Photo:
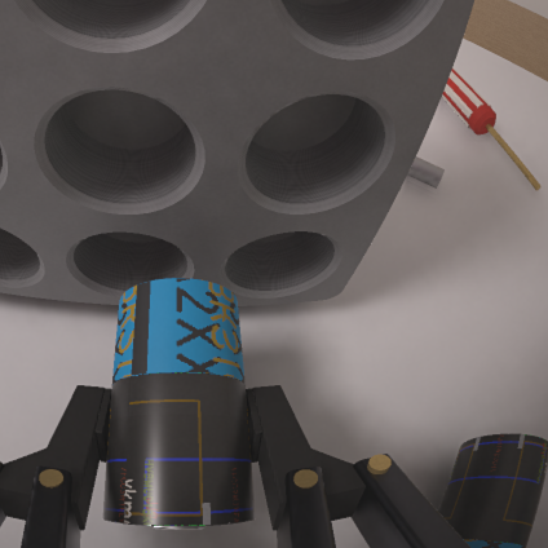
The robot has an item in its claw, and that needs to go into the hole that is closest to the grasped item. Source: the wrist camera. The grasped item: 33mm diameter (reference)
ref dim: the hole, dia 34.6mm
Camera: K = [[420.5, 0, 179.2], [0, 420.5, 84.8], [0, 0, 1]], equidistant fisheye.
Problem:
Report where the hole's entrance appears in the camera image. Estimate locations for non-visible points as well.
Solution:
(129, 270)
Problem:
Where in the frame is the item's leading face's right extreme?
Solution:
(236, 306)
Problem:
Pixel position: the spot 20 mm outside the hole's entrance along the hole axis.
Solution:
(124, 329)
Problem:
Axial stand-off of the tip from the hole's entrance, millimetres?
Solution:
12.1 mm
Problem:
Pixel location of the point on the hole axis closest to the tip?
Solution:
(126, 304)
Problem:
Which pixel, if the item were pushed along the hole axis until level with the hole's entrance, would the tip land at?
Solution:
(178, 270)
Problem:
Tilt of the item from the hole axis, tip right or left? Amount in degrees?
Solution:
0 degrees
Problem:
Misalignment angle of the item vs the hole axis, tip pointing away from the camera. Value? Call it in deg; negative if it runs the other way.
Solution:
0
